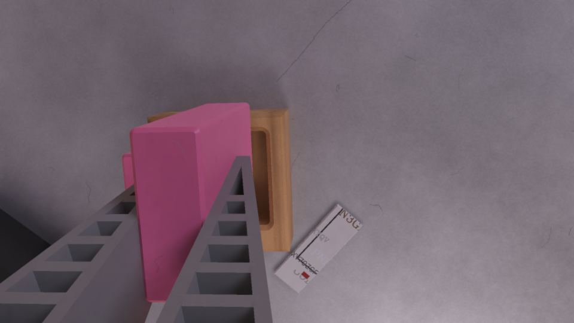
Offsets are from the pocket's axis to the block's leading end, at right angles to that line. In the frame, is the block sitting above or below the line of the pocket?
Above
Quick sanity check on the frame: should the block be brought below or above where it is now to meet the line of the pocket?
Below
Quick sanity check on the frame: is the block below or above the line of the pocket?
Above
